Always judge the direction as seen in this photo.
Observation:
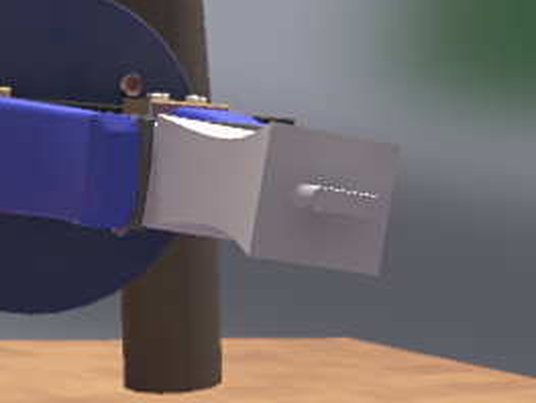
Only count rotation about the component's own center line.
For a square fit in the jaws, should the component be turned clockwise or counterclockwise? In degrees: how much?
Counterclockwise, 6 degrees

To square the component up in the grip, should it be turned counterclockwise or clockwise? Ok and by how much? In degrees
Counterclockwise, 6 degrees
